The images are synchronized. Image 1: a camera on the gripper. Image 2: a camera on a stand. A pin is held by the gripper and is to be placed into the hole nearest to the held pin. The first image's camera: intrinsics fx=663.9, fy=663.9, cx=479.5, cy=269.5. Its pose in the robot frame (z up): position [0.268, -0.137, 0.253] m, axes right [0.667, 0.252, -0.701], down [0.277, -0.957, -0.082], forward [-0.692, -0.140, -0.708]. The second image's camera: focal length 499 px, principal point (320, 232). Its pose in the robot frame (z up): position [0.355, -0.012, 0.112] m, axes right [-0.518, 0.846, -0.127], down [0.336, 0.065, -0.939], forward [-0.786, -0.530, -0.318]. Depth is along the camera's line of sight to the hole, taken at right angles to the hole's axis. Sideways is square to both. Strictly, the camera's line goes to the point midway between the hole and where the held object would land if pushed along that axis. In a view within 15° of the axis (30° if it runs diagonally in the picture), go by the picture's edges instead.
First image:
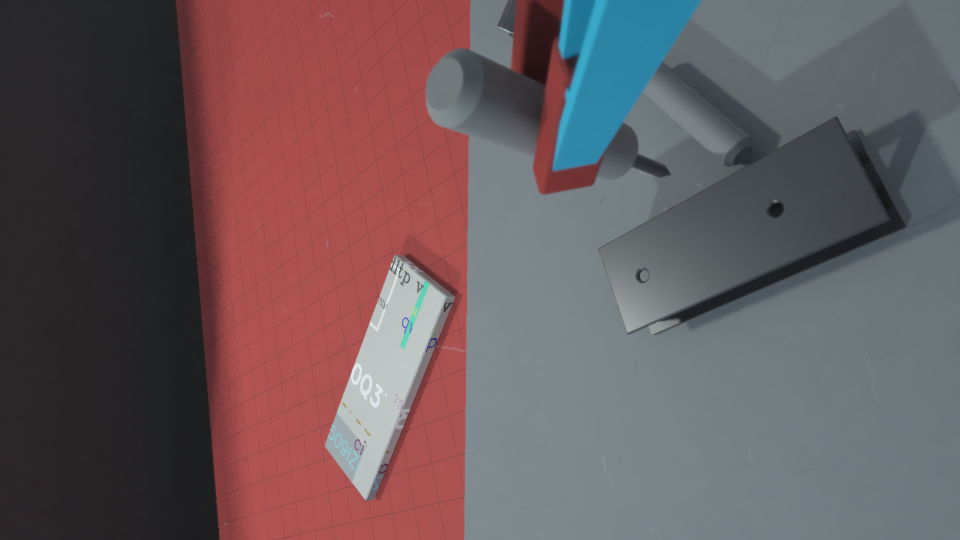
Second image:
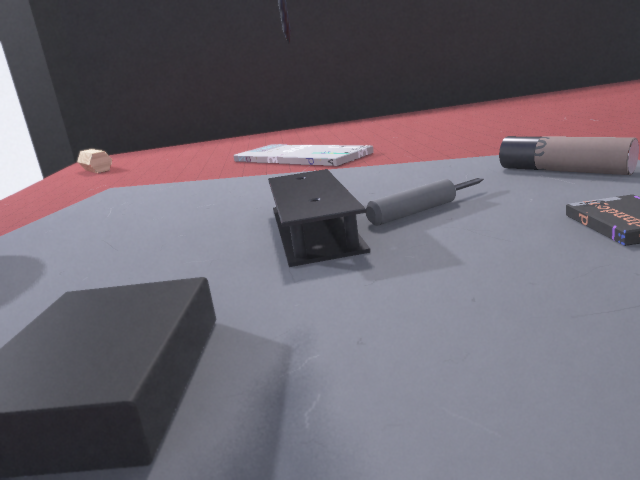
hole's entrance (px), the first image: (775, 209)
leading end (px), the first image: (669, 174)
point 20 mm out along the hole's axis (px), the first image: (746, 198)
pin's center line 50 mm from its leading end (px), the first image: (534, 120)
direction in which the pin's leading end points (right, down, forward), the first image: [0.66, 0.07, 0.75]
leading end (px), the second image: (289, 43)
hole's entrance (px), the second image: (314, 199)
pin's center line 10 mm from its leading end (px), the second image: (284, 15)
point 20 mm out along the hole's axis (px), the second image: (307, 152)
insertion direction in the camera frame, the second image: [0.13, 0.94, 0.32]
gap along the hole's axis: 61.8 mm
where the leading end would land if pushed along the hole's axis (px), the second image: (310, 200)
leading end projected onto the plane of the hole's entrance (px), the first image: (777, 213)
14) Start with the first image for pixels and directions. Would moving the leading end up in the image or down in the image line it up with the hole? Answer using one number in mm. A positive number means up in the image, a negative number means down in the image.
1.1
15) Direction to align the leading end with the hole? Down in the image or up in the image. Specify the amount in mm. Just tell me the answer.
up, 1.1 mm
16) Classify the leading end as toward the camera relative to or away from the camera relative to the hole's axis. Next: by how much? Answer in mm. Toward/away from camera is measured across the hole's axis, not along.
toward, 1.2 mm
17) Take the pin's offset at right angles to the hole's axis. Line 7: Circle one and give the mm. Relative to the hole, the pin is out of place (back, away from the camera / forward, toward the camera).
Forward, toward the camera, 1.2 mm
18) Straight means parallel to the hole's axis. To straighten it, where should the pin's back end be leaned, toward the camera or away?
It should be leaned away from the camera.
